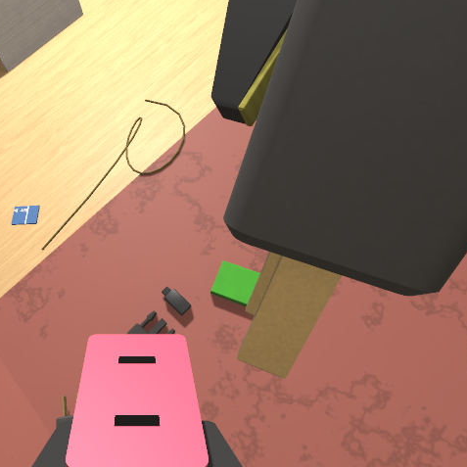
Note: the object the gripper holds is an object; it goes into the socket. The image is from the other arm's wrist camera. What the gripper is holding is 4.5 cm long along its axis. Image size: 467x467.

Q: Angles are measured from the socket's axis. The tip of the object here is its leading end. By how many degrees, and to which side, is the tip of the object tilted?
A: 12° to the left

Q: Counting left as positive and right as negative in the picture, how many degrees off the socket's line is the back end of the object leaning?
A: -12°

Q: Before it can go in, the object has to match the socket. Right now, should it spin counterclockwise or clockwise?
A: counterclockwise

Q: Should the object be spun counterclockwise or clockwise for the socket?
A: Counterclockwise

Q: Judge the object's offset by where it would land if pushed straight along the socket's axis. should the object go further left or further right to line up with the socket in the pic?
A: further left

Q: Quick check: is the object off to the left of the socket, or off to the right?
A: It's off to the right.

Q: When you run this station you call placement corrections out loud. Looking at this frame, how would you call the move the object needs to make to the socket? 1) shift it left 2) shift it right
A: 1

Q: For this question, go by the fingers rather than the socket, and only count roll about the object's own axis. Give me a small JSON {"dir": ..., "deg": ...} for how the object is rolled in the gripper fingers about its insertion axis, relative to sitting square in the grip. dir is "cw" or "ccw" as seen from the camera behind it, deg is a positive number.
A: {"dir": "ccw", "deg": 26}

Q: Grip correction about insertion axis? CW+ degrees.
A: +26°

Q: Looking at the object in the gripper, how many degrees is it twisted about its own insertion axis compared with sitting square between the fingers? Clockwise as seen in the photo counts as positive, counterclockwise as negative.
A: -26°
